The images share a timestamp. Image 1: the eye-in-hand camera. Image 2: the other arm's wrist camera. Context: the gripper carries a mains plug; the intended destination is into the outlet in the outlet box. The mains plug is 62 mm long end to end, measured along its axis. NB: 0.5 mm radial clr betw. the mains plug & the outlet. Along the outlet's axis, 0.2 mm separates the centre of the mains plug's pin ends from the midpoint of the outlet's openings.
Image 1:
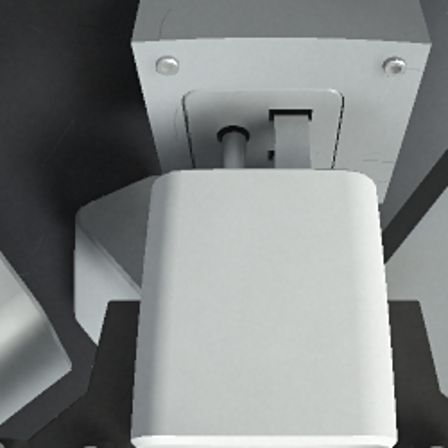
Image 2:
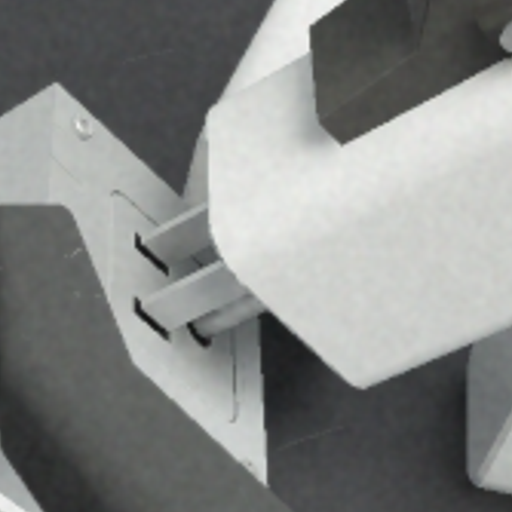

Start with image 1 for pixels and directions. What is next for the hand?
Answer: It's lined up and straight, so guide it straight in.
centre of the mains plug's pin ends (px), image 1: [263, 137]
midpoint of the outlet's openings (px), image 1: [263, 135]
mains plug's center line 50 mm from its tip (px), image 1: [263, 385]
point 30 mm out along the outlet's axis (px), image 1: [264, 271]
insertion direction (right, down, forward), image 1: [-0.01, -0.93, 0.36]
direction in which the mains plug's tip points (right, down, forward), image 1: [0.00, -0.93, 0.36]
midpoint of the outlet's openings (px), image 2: [173, 305]
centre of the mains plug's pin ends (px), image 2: [174, 303]
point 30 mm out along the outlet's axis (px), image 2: [354, 215]
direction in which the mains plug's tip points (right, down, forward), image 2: [-0.71, 0.42, 0.57]
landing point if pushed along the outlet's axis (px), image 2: [173, 303]
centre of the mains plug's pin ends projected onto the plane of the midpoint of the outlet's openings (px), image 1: [263, 136]
